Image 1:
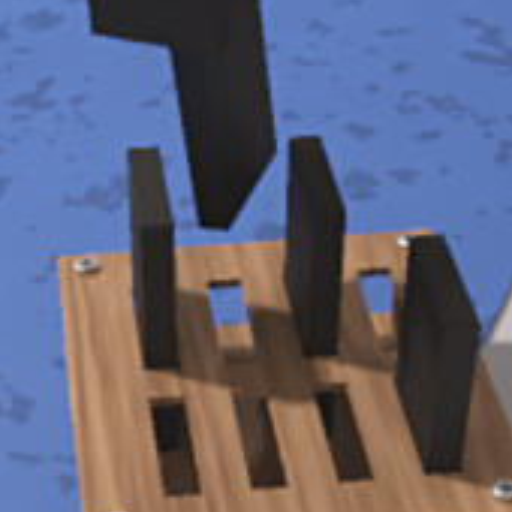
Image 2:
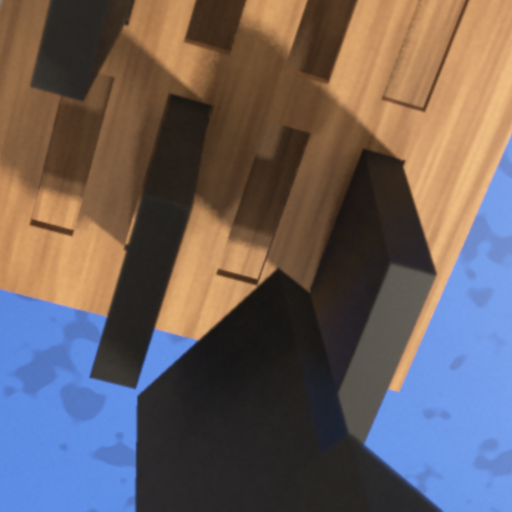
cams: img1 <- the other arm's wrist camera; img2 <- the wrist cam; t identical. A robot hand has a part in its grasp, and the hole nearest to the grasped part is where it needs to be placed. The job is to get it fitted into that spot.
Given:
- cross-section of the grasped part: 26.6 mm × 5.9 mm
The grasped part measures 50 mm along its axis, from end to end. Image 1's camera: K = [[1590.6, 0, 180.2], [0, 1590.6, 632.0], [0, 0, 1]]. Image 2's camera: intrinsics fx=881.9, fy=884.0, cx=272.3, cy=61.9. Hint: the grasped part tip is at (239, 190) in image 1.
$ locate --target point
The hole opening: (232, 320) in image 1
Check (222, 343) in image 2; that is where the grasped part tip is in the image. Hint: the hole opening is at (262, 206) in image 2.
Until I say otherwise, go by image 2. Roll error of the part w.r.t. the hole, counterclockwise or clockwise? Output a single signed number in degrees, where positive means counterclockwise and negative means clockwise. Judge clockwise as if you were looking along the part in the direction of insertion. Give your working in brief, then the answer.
Across its tip, its midline runs from (153, 406) to (293, 278)
Matched to the hole, that would run from (195, 421) to (251, 259)
So it's rolled about 28° clockwise
Answer: -28

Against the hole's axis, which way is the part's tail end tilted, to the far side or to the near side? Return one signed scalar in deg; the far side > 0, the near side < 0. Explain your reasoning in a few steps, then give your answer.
If it were straight, the part would be seen about 37° from end-on
It's seen about 39° from end-on
Its tail end leans 39 - 37 = 2° to the far side, so its tip points to the near side
Answer: 2

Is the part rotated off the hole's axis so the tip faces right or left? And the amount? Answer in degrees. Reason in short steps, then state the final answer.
Tip at (222, 343)
20 mm back along its center line: (236, 462)
If it were straight, that would be at (212, 458)
The difference has a component of 23.8 px right
At about 9.02 px/mm, that's 23.8 / 9.02 = 2.6 mm
Its tail end leans asin(2.6 / 20) = 7° that way, so its tip points left
Answer: left, 7°

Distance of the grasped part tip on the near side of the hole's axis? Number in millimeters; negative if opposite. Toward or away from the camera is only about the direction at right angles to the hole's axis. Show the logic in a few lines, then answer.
Image 2: tip at (222, 343), hole at (262, 206)
Image 1: tip at (239, 190), hole at (232, 320)
Let g be the gap along the axis, d the offset away from image 2's camera, and s the offset to the right in image 2
s ≈ -4.5 mm
In image 2 it looks 18.0 mm out along the axis: 0.48 g + 0.88 d + 0.03 s = 18.0
In image 1 it looks 23.7 mm out along the axis: 0.82 g + 0.53 d - 0.21 s = 23.7
Solving: g = 22.3 mm, d = 8.5 mm
Answer: -8.5
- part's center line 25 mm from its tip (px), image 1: (221, 64)
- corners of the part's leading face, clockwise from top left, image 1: (248, 150), (277, 152), (229, 232), (198, 229)
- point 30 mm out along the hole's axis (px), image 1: (233, 179)
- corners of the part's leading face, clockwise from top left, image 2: (136, 395), (277, 266), (309, 291), (169, 417)
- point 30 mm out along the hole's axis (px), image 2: (259, 327)
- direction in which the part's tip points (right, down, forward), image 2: [-0.13, -0.36, 0.92]
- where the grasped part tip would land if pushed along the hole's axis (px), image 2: (229, 253)
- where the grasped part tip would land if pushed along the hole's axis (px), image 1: (237, 291)

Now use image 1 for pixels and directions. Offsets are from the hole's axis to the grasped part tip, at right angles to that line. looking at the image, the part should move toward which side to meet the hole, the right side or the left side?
the left side
